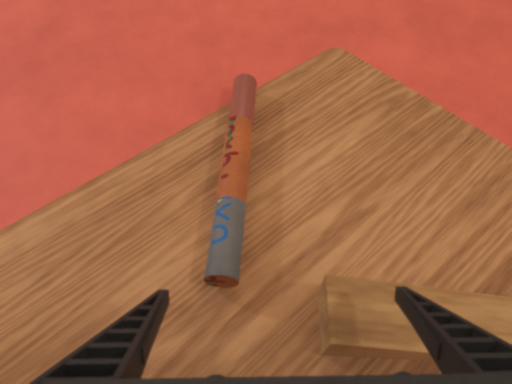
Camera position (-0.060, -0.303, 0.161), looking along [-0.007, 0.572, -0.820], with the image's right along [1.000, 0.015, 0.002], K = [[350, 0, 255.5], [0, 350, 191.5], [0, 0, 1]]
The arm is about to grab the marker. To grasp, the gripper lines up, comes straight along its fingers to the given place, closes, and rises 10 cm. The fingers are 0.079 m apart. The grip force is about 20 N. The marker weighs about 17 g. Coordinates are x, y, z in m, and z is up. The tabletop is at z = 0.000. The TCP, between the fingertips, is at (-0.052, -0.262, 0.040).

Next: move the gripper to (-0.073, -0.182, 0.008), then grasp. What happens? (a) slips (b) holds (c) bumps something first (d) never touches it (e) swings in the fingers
b
